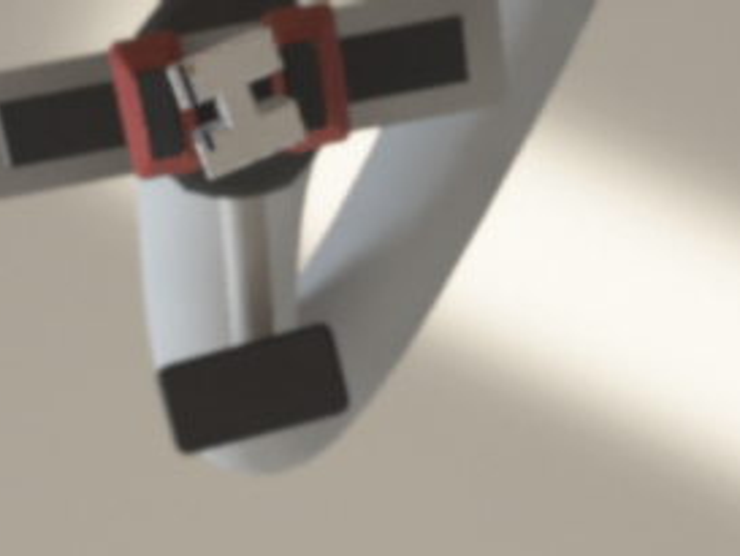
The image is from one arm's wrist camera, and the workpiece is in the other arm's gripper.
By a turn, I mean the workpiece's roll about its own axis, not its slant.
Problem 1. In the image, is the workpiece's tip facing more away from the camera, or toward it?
toward

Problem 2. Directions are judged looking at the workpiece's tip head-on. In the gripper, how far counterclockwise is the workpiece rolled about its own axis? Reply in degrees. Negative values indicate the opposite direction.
10.8
